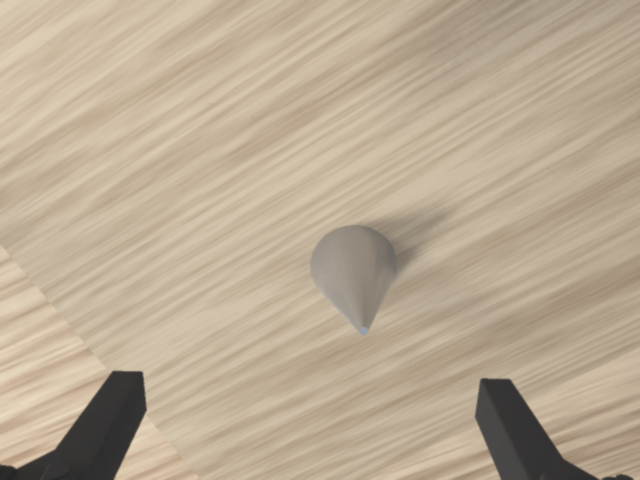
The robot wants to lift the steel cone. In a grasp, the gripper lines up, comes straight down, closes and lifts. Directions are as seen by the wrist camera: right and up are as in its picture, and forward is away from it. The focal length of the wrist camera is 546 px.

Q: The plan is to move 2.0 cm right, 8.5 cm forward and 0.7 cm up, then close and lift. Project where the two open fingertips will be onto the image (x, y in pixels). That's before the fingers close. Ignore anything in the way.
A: (246, 325) and (466, 330)

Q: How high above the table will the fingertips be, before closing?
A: 6.9 cm

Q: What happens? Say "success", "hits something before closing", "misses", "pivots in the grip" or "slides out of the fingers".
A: success
